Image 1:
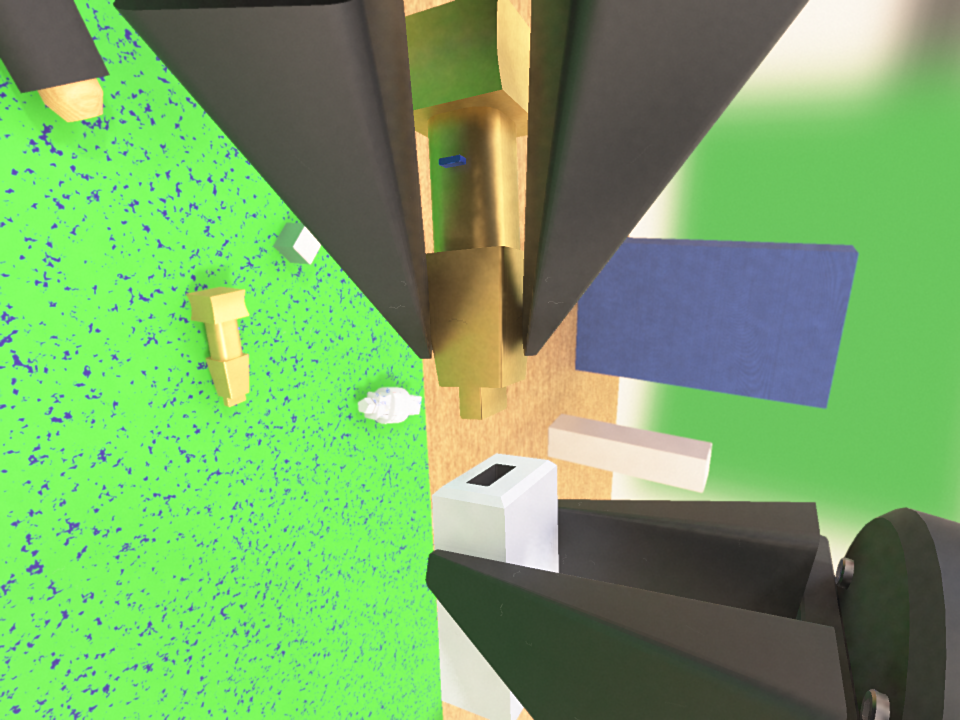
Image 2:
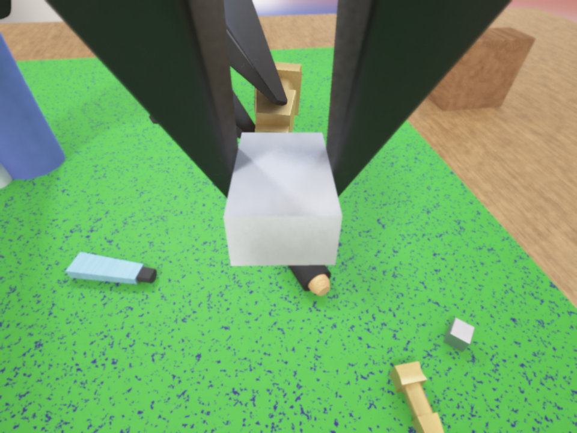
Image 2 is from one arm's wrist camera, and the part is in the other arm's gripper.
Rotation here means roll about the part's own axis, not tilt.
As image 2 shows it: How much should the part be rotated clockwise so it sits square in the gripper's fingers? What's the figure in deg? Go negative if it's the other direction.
25

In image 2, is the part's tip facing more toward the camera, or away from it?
Toward

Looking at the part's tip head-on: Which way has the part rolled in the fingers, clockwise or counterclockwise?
Counterclockwise

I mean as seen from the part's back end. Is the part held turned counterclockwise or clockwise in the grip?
Clockwise

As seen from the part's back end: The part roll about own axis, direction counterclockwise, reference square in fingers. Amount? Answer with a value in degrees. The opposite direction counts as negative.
-25
